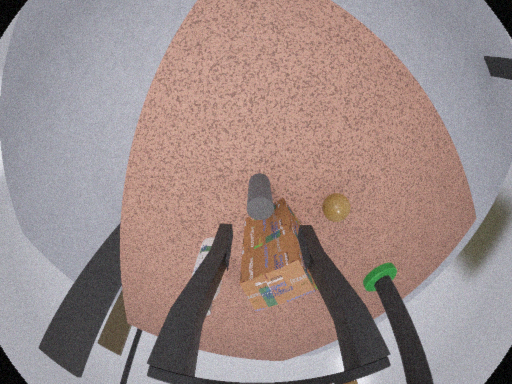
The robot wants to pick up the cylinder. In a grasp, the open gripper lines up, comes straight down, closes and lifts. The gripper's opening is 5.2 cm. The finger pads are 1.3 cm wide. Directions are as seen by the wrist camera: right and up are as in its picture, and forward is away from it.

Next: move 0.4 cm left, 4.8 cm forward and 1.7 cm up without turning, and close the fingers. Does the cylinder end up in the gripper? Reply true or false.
true

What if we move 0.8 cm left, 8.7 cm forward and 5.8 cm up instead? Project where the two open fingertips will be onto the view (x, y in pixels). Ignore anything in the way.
(234, 169) and (276, 170)

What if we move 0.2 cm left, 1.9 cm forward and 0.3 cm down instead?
(233, 228) and (291, 229)

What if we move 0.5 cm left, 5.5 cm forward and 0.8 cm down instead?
(235, 226) and (282, 227)

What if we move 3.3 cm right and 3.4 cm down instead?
(274, 269) and (333, 266)
